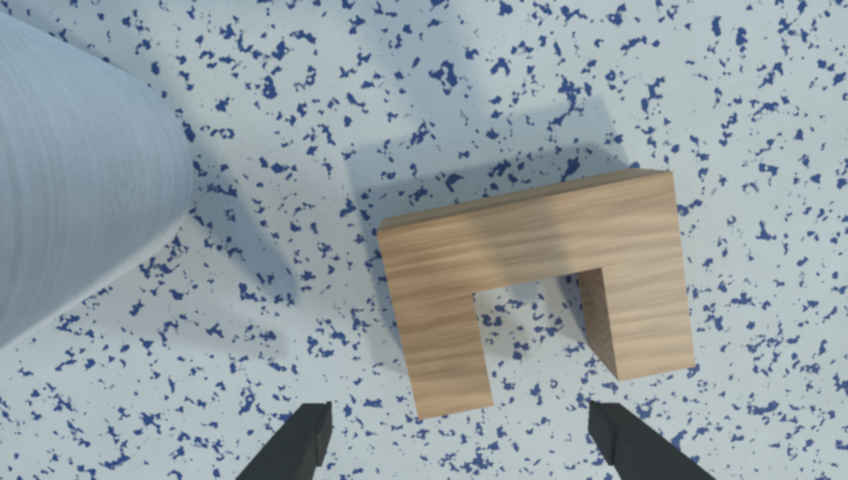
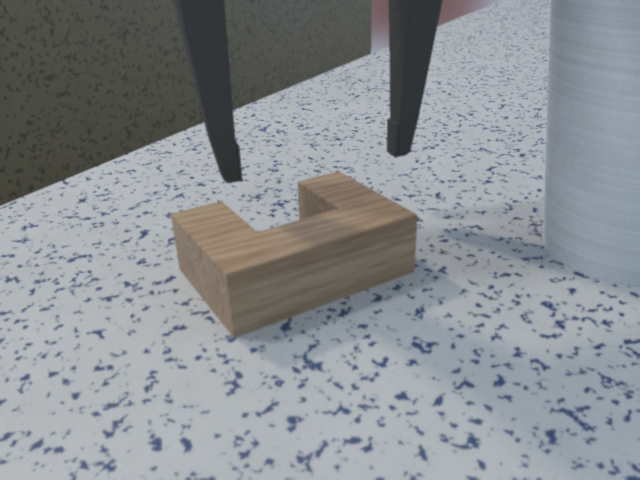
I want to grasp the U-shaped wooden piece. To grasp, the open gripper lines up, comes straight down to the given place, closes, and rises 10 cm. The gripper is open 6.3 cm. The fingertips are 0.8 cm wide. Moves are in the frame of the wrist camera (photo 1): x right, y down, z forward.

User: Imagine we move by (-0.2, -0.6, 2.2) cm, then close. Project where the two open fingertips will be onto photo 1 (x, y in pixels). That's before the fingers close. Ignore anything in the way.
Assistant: (338, 369) and (555, 369)

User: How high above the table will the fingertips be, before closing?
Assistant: 0.6 cm

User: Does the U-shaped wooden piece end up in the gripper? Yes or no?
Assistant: Yes
